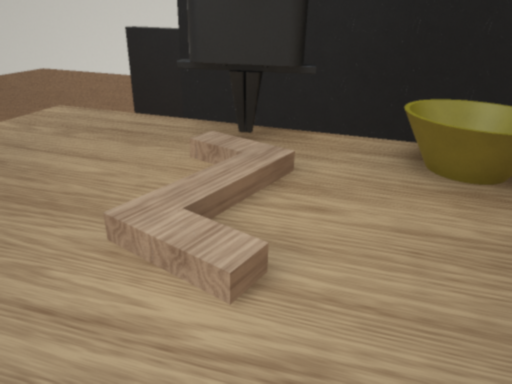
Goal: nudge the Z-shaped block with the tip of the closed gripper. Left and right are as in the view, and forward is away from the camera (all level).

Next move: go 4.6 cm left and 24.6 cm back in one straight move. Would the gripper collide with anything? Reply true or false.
true
